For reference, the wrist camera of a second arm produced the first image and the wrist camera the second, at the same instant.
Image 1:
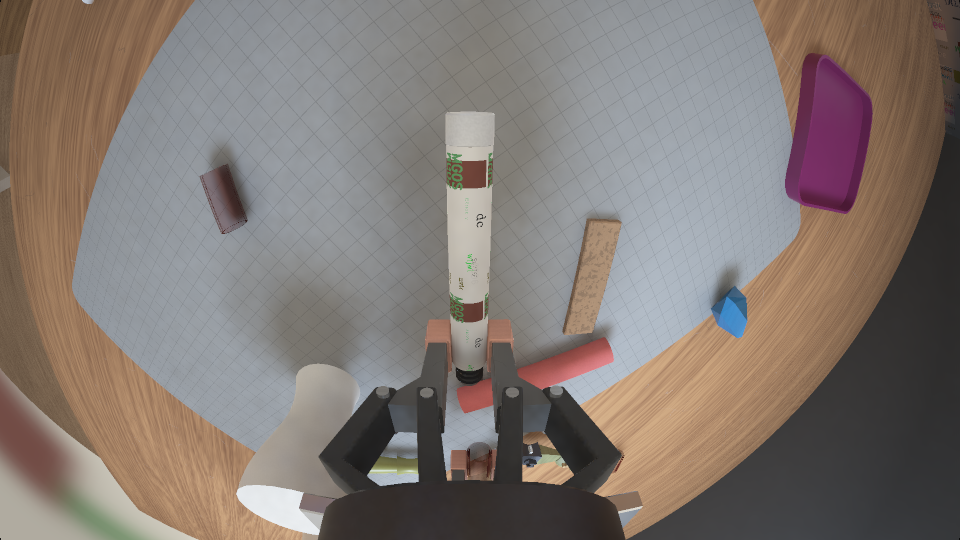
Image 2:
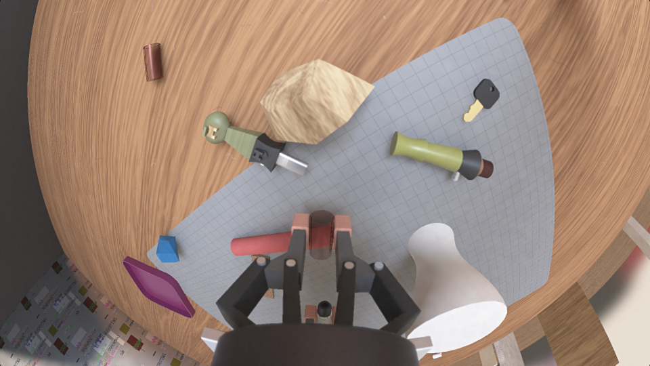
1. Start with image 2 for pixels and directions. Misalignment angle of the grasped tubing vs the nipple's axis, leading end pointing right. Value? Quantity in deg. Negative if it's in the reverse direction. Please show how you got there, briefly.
Leading end at [320, 252]
30 mm back along its center line: [321, 217]
If it were straight, that would be at [321, 217]
The difference has a component of 0.0 px right
At about 1.63 px/mm, that's 0.0 / 1.63 = 0.0 mm
Its back end leans asin(0.0 / 30) = 0° that way
Final answer: 0
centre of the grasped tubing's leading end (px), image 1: [479, 451]
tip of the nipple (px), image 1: [469, 378]
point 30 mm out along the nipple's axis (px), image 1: [469, 415]
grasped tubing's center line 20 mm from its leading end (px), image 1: [478, 466]
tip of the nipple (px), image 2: [324, 305]
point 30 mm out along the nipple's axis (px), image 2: [326, 286]
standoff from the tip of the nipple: 69.4 mm
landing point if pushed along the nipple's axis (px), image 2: [318, 304]
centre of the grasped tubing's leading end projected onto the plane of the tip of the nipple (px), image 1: [481, 378]
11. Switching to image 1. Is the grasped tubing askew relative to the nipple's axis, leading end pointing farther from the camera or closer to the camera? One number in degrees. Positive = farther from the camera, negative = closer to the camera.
0
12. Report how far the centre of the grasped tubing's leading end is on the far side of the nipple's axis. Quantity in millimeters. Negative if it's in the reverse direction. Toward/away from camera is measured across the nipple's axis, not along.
0.3
